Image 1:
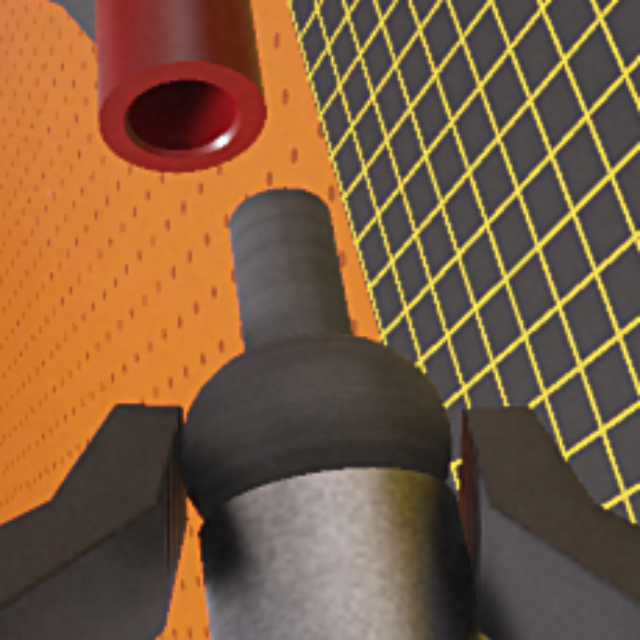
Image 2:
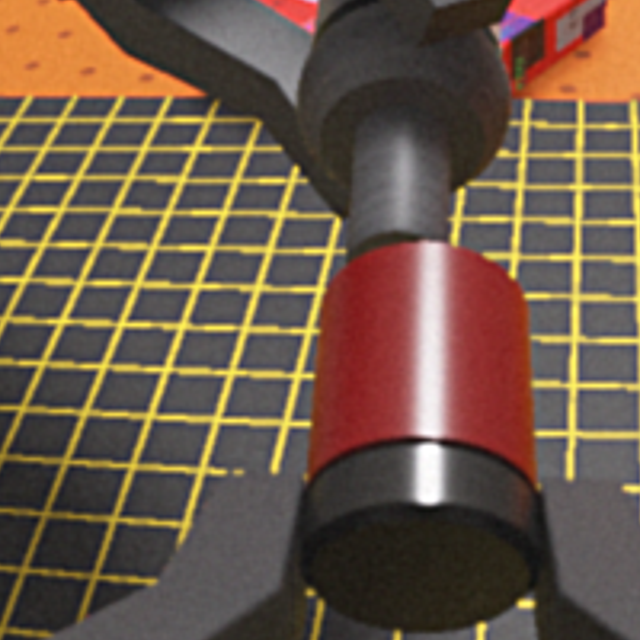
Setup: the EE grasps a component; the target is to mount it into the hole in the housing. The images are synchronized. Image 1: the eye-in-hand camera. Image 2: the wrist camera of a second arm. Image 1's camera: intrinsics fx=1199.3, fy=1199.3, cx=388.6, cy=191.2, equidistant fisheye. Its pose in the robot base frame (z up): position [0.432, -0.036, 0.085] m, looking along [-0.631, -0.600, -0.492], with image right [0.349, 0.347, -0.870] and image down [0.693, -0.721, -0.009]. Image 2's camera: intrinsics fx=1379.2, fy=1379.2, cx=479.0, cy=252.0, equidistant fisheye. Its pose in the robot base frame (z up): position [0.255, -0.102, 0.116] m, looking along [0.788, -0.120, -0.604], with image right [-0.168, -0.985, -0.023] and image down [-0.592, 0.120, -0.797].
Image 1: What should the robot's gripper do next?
Move the component 8 mm to the left. Then guide it straight in.
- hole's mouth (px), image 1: (182, 120)
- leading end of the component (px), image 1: (279, 217)
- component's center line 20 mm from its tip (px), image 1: (308, 402)
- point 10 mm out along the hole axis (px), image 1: (189, 197)
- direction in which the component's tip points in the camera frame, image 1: [-0.17, -0.79, 0.59]
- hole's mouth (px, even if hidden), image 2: (424, 317)
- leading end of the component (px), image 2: (397, 267)
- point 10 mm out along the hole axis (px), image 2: (426, 233)
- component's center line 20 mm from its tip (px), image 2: (402, 131)
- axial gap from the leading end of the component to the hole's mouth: 14 mm
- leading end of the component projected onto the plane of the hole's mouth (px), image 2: (392, 378)
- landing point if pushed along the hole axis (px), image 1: (263, 110)
